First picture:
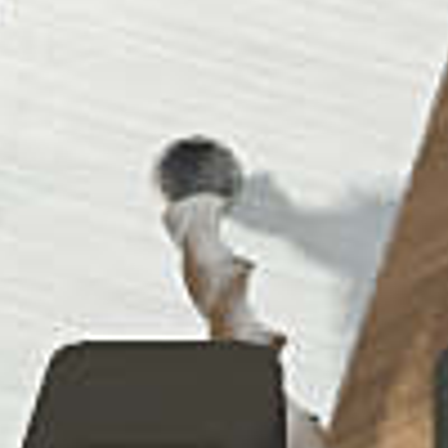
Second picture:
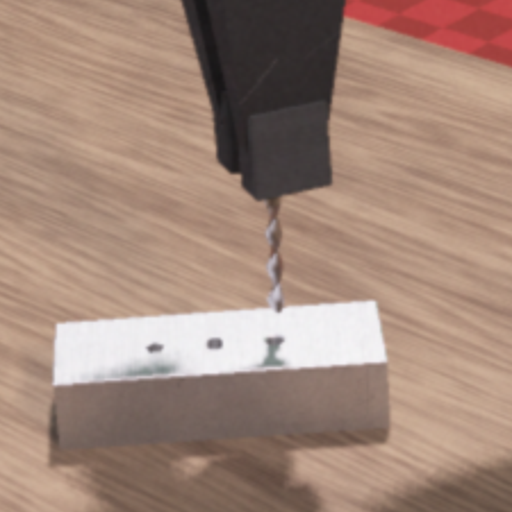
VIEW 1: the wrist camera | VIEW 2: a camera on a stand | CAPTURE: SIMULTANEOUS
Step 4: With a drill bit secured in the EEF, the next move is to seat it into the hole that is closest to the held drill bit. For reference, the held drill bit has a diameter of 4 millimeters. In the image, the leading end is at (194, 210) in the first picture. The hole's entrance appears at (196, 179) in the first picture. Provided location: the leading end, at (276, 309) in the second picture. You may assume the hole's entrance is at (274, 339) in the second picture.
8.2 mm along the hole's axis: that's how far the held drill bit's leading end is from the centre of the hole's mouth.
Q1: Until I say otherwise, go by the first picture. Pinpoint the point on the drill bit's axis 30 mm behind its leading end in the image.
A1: (281, 429)

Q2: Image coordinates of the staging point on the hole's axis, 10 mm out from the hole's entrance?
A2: (197, 237)

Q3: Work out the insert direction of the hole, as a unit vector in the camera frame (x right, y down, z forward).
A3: [-0.08, -0.47, 0.88]

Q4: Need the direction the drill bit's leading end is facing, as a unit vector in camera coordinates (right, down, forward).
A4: [-0.22, -0.48, 0.85]

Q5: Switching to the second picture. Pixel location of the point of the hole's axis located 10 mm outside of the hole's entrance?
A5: (272, 304)

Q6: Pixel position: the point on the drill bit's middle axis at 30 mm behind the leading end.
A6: (272, 211)

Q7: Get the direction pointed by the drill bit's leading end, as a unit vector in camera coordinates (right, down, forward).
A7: [0.07, 0.86, 0.50]

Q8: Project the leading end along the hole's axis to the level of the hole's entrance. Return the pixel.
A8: (278, 338)

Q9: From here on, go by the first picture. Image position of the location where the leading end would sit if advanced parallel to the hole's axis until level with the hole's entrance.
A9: (194, 164)

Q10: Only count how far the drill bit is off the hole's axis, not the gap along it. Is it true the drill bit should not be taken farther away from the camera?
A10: No

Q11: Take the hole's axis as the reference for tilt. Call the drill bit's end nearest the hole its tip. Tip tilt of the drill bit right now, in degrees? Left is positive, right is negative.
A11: +8°

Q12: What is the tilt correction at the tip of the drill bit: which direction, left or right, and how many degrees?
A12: Right, 8°
